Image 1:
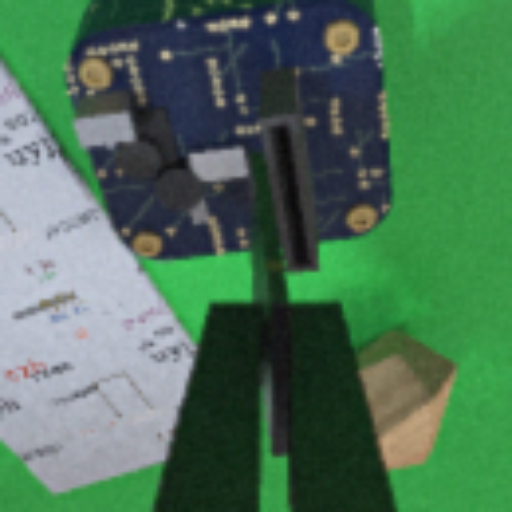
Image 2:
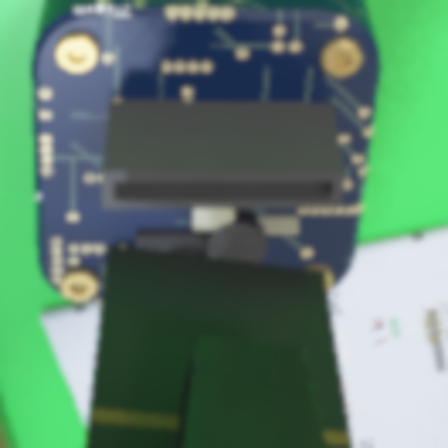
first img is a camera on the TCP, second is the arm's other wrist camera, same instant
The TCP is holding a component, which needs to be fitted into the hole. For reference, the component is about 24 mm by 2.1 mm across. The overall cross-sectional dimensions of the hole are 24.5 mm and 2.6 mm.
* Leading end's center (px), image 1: (257,227)
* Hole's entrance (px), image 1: (291,199)
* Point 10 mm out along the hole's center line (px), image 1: (292,241)
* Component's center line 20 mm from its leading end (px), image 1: (270,319)
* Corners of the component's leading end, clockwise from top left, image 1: (248,151), (264,150), (265,294), (251,295)
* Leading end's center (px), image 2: (216,264)
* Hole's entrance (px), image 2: (224,190)
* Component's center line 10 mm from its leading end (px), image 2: (218,325)
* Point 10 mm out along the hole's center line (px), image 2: (227,251)
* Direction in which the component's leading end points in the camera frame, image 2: [-0.13, -0.39, 0.91]
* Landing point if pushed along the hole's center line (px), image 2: (215,222)
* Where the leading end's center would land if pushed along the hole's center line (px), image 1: (258,199)

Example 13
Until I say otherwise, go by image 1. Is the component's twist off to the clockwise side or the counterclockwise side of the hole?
clockwise

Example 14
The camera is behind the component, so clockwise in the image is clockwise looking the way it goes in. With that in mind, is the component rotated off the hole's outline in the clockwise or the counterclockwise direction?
It's rotated off in the clockwise direction.

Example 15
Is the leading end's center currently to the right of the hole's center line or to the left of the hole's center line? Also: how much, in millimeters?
Left, 4.8 mm

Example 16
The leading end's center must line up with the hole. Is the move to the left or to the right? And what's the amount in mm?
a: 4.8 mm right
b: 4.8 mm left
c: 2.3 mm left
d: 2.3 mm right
a

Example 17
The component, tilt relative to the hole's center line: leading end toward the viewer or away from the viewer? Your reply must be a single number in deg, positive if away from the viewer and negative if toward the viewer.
+1.3
